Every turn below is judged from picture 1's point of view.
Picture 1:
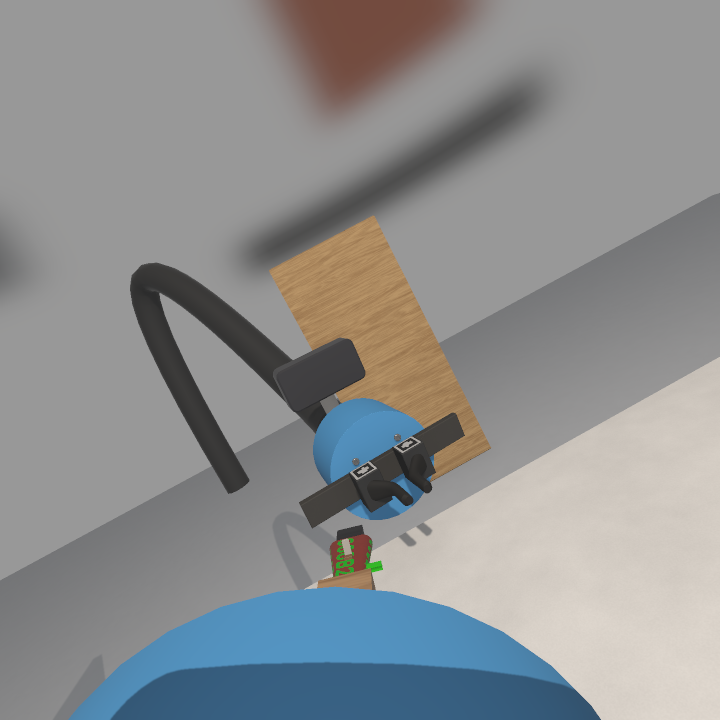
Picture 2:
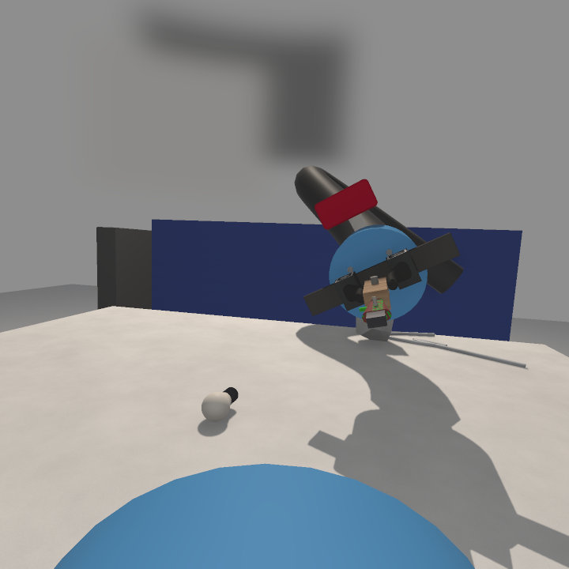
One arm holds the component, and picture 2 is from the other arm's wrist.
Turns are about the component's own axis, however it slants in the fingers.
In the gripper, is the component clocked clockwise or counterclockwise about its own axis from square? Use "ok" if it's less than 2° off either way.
Counterclockwise

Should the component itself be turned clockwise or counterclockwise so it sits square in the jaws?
Clockwise
